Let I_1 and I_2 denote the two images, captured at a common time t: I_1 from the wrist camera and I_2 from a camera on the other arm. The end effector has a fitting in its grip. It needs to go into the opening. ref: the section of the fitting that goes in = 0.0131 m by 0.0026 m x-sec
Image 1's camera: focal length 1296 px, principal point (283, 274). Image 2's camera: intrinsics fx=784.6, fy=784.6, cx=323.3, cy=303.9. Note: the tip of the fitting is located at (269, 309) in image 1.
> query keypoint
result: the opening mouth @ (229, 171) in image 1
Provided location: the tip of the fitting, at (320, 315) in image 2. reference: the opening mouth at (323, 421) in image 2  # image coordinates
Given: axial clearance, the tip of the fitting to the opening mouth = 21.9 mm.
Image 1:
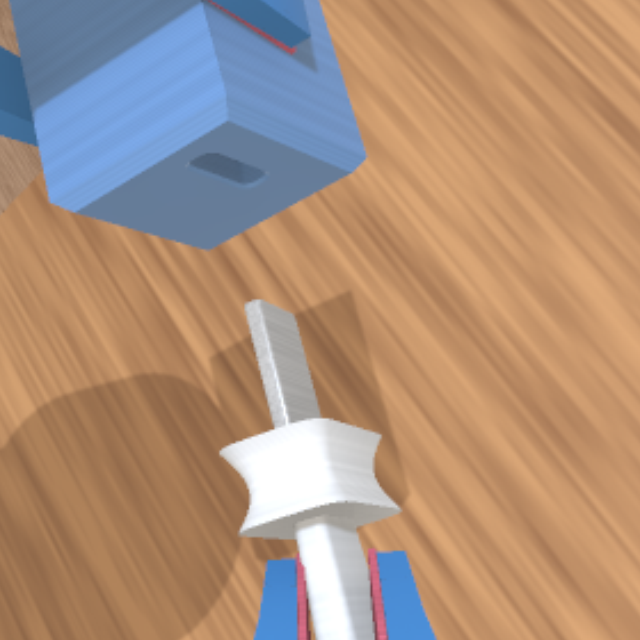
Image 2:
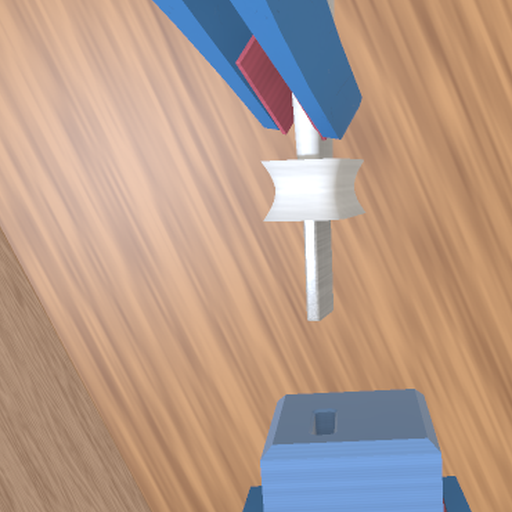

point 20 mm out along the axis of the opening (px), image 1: (261, 293)
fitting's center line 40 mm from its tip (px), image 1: (340, 586)
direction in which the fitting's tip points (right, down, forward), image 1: [-0.24, -0.92, 0.32]
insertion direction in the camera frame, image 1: [-0.24, -0.90, 0.36]
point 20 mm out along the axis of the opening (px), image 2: (318, 327)
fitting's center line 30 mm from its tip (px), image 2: (315, 166)
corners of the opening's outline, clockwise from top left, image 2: (314, 409), (335, 409), (333, 433), (311, 434)
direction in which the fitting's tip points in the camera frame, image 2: [0.03, 0.99, 0.16]
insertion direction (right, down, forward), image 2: [0.06, 0.98, 0.19]
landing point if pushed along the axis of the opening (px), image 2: (326, 417)
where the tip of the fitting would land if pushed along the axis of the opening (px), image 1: (234, 176)
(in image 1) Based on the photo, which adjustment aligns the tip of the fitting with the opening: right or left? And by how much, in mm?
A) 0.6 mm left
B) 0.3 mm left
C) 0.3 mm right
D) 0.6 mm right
A
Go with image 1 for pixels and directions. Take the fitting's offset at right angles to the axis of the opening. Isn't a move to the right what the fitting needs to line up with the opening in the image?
No
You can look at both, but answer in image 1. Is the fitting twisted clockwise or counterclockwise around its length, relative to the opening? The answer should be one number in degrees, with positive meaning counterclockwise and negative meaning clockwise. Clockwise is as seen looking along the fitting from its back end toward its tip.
-12
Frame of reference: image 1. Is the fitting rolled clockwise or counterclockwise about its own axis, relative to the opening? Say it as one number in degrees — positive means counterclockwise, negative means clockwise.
-12
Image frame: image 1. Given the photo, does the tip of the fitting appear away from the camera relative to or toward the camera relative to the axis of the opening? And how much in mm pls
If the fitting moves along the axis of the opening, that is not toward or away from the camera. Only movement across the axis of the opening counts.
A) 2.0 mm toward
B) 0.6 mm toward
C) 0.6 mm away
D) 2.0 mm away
D
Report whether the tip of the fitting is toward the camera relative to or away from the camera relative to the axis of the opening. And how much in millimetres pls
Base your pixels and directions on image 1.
away, 2.0 mm
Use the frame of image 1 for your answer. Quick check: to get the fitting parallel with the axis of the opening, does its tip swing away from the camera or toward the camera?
away
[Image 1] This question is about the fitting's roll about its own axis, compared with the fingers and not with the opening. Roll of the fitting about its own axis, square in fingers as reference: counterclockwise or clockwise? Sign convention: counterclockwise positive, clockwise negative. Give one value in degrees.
+22
